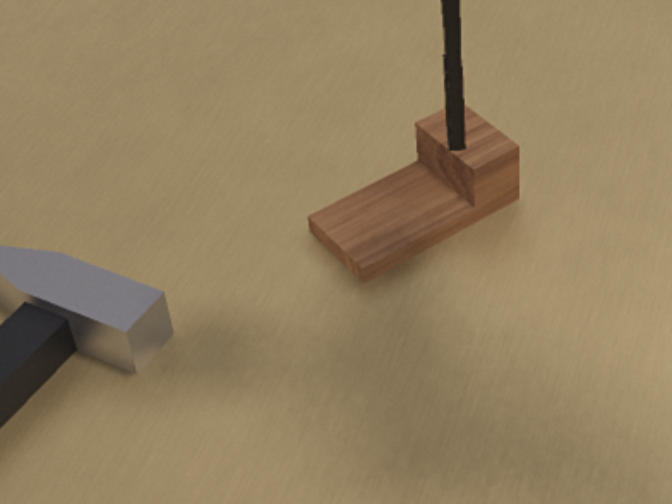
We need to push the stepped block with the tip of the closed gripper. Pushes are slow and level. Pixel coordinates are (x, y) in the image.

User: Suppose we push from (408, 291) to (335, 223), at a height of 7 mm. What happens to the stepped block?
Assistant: It slides, and turns clockwise by about 35° (seen from above).
